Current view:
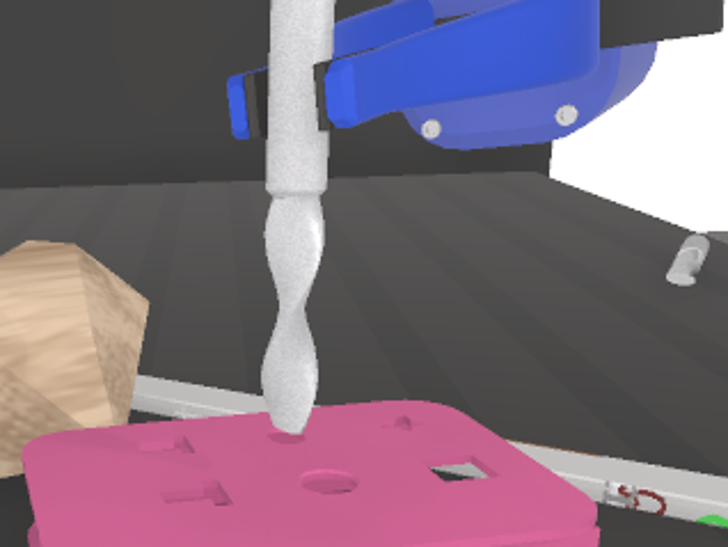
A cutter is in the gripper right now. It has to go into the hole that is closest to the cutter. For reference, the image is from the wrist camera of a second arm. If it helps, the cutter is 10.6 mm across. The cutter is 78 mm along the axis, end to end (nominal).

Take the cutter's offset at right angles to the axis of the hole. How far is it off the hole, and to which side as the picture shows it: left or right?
8.0 mm to the left
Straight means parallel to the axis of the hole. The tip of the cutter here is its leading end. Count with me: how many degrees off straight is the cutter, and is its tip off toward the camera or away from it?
3 degrees, toward the camera.
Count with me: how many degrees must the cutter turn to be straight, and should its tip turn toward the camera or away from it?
3 degrees, away from the camera.
